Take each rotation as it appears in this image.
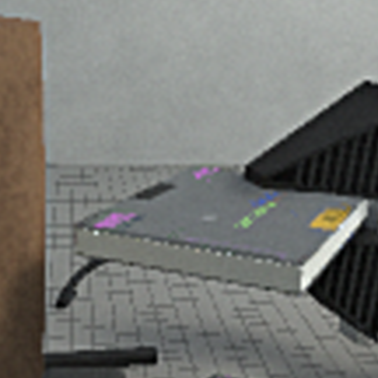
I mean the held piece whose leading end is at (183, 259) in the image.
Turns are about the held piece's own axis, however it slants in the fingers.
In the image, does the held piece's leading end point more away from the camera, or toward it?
Toward
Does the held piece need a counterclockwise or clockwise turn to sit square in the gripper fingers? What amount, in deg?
Clockwise, 4°
